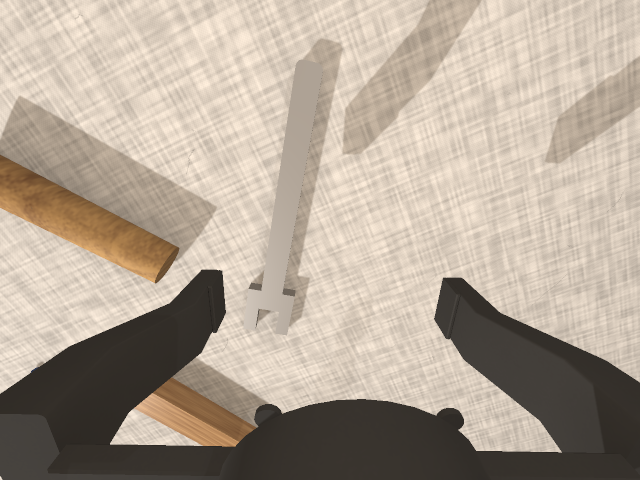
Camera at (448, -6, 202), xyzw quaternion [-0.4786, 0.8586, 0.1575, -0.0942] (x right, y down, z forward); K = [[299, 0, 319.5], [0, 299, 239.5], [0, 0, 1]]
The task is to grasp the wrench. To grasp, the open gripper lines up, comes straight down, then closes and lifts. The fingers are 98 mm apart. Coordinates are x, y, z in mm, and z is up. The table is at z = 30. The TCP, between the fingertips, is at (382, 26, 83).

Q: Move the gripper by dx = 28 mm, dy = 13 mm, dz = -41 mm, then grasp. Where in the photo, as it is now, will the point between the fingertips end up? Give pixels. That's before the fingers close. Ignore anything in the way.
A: (284, 230)

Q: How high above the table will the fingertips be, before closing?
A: 12 mm

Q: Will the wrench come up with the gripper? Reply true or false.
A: false

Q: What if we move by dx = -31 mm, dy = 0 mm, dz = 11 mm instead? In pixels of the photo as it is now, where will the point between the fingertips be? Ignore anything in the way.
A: (368, 358)

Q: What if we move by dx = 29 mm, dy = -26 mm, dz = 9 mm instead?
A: (352, 219)

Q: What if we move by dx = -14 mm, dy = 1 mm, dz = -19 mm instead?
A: (343, 296)

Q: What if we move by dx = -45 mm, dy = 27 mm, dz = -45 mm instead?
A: (328, 327)

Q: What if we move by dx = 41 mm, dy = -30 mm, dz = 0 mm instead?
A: (344, 185)

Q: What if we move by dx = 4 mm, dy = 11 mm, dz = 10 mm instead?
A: (306, 311)

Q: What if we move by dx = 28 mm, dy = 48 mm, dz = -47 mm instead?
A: (236, 255)
